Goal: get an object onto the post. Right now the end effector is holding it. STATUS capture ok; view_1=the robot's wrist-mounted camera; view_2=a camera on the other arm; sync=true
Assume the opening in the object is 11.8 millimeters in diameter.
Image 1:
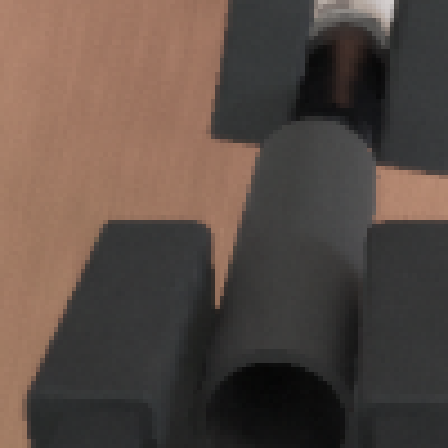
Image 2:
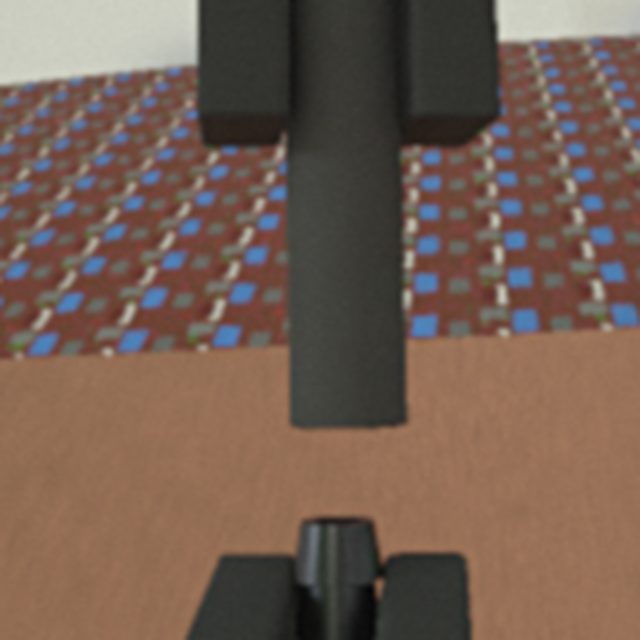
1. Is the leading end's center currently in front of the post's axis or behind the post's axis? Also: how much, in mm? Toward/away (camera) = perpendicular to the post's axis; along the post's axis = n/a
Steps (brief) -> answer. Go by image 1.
Image 1: leading end at (315, 175), post at (334, 138)
Image 2: leading end at (348, 425), post at (337, 520)
Let g be the gap along the axis, d the offset away from image 1's camera, and s the offset to the right in image 1
s ≈ -1.6 mm
In image 1 it looks 4.5 mm out along the axis: 0.37 g + 0.93 d + 0.01 s = 4.5
In image 2 it looks 11.4 mm out along the axis: 0.99 g + 0.15 d + 0.01 s = 11.4
Solving: g = 11.5 mm, d = 0.3 mm
Final answer: Behind, 0.3 mm
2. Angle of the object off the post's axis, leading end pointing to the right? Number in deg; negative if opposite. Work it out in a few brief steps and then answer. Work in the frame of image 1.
Leading end at (315, 175)
50 mm back along its center line: (279, 397)
If it were straight, that would be at (279, 397)
The difference has a component of 0.0 px to the right
At about 11.7 px/mm, that's 0.0 / 11.7 = 0.0 mm
Its tail end leans asin(0.0 / 50) = 0° that way
Final answer: 0
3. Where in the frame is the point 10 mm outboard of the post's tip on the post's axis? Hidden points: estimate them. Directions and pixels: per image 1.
(330, 169)
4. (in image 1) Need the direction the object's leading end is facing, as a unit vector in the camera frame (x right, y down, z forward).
[0.09, -0.23, 0.97]
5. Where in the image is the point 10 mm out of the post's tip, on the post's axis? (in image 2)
(335, 438)
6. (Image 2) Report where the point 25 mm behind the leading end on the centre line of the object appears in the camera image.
(344, 218)
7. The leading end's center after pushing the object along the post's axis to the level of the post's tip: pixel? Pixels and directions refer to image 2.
(350, 520)
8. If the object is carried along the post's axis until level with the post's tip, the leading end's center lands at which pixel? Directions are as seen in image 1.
(321, 139)
